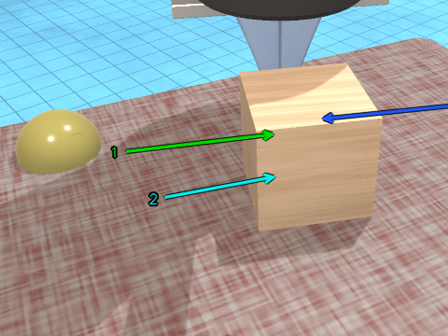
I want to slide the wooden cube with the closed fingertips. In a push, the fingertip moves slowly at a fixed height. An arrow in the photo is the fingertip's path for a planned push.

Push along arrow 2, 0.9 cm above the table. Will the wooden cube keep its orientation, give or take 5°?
Yes.
